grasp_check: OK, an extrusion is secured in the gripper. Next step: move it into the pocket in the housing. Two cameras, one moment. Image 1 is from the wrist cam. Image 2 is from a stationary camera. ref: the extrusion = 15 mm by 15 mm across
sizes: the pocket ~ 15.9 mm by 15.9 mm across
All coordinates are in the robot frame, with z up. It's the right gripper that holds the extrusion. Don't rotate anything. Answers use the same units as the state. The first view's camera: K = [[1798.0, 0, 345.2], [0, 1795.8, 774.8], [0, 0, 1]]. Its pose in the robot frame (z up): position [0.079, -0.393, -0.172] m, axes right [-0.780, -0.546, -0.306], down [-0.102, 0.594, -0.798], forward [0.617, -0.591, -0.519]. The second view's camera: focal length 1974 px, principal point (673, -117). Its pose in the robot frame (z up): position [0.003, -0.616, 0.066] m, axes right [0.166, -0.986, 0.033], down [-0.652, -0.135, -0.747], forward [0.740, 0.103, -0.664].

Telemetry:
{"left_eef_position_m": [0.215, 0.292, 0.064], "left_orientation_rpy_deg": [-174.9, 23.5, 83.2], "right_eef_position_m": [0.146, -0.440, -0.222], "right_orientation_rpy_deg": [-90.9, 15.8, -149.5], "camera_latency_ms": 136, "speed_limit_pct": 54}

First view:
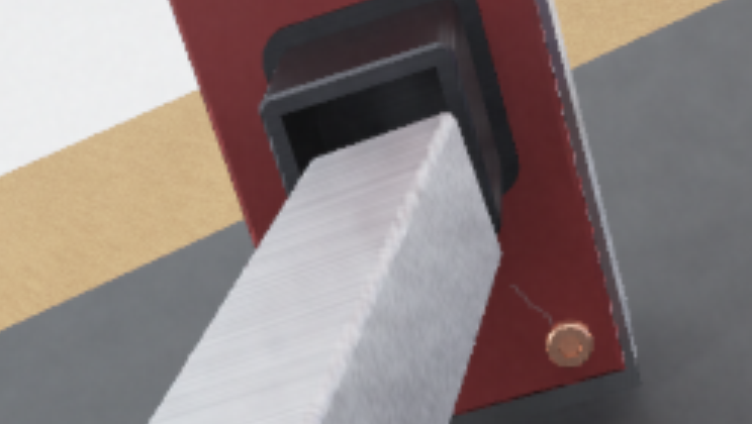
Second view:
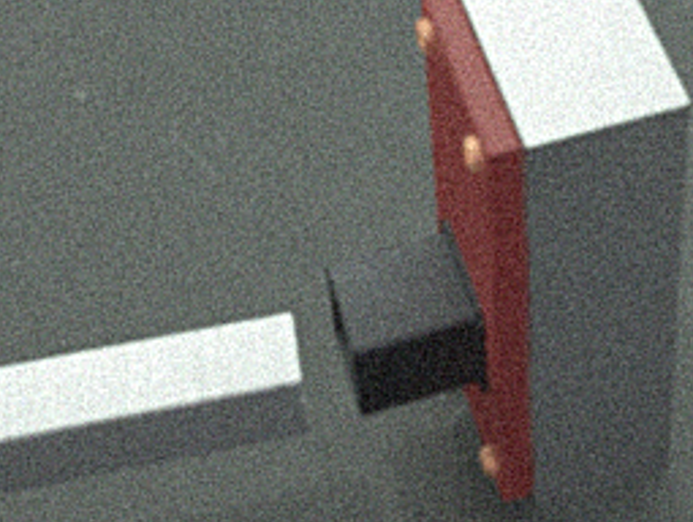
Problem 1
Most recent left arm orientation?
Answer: [-174.9, 23.5, 83.2]

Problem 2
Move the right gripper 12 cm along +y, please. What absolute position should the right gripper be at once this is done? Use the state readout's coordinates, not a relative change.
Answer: [0.146, -0.320, -0.222]
